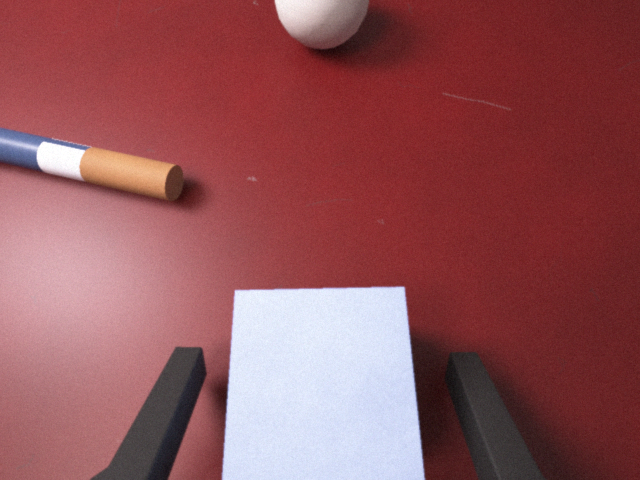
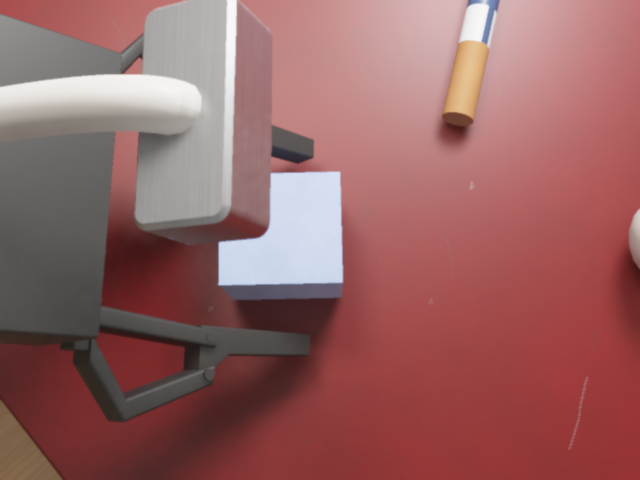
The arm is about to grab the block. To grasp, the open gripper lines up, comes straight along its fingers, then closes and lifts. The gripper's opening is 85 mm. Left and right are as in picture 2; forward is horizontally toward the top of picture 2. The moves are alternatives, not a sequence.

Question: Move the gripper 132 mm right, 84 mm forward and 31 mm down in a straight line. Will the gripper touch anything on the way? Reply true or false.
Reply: true

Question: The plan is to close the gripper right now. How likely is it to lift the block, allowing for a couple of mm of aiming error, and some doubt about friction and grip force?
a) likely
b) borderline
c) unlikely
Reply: a

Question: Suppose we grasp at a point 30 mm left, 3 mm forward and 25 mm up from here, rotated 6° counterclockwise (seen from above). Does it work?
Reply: Yes

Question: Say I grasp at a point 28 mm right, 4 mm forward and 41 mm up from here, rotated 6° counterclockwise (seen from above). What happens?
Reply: The fingers miss it, and close on air.

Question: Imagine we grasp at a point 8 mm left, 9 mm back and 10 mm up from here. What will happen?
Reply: It's held firmly, and lifts cleanly.
